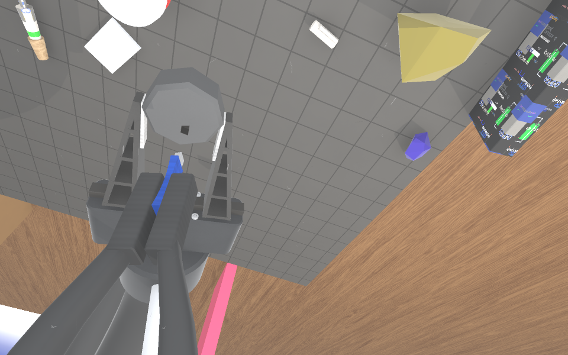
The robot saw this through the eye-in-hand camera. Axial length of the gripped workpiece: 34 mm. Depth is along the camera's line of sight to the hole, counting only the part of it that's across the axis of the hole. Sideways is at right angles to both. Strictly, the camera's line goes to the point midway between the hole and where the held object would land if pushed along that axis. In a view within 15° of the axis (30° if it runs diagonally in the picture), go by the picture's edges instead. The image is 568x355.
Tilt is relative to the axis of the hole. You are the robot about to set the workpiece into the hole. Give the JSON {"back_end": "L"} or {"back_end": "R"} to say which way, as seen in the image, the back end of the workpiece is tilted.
{"back_end": "L"}
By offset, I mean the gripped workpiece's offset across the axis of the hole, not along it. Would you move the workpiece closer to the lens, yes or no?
No
